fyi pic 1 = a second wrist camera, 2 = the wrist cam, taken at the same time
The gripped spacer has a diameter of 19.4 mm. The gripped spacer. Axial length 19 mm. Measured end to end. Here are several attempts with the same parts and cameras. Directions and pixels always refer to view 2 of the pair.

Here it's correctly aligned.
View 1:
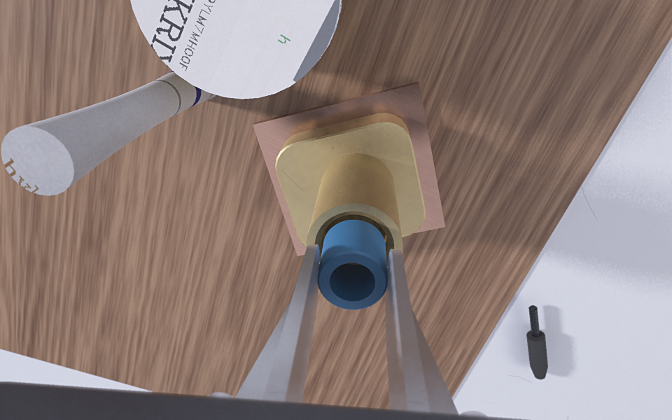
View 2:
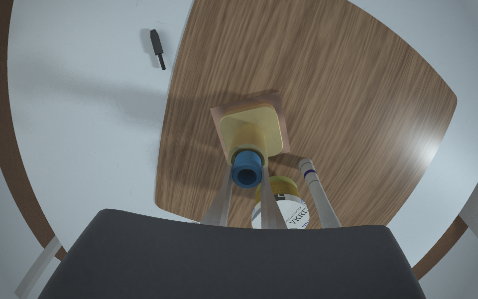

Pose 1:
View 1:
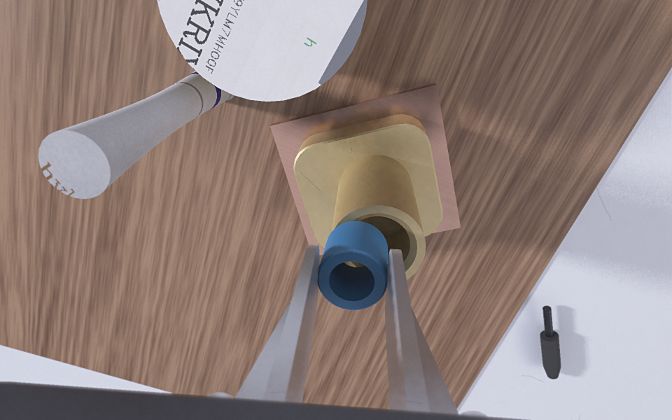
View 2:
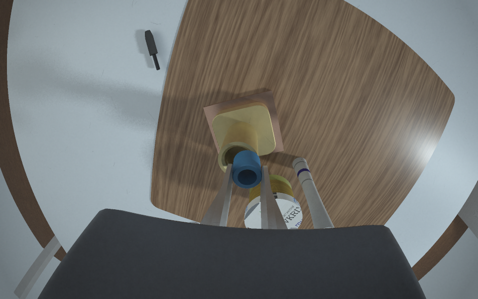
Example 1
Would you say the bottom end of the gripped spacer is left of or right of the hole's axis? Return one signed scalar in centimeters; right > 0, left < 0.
0.65
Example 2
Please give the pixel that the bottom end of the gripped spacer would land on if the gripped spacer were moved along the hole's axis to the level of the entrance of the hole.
[246, 161]
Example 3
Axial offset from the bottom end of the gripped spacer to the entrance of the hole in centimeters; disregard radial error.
0.13 cm

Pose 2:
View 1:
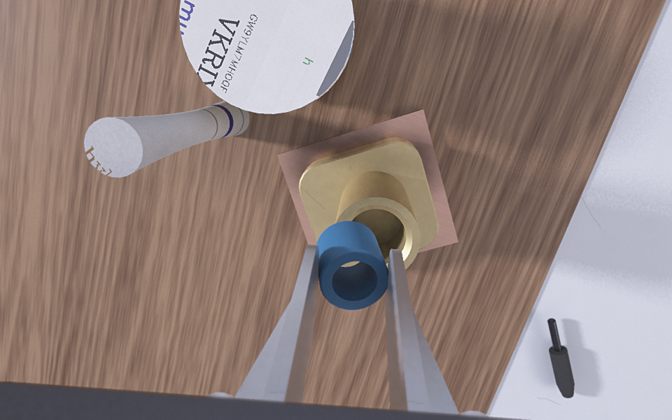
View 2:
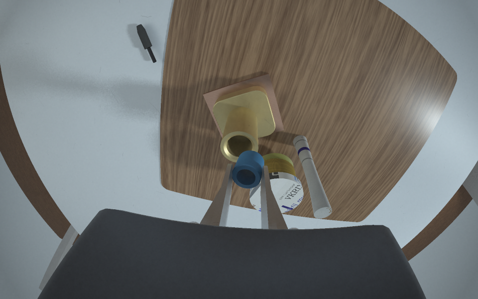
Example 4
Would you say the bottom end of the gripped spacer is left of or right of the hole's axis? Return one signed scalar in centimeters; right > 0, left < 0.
0.95
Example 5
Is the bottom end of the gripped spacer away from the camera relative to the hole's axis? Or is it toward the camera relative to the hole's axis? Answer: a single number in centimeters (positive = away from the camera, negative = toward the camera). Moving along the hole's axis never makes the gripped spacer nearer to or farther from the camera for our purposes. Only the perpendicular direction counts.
0.14
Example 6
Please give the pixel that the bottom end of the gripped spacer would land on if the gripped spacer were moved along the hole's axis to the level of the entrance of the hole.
[251, 150]
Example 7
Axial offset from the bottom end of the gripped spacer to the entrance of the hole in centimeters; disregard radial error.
1.53 cm

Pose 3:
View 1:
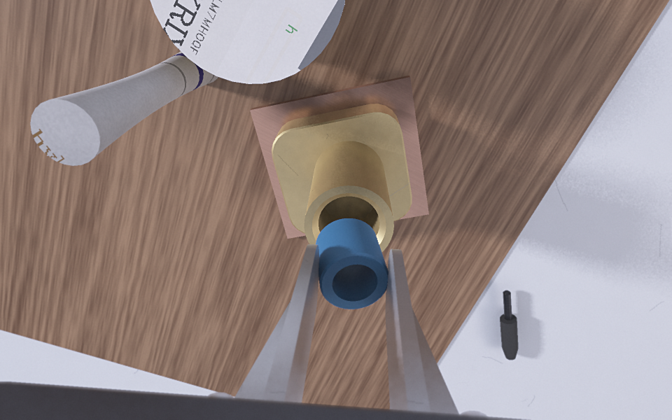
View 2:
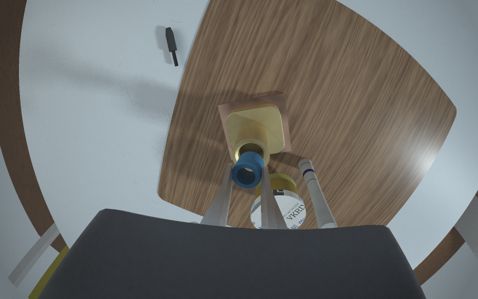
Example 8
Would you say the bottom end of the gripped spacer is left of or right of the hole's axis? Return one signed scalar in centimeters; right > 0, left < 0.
0.07
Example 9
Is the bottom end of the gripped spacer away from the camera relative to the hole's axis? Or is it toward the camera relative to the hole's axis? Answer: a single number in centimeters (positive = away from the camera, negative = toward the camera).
0.00
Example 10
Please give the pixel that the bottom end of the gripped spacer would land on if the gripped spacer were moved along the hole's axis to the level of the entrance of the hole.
[251, 156]
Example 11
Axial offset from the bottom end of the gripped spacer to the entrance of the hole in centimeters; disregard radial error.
1.23 cm
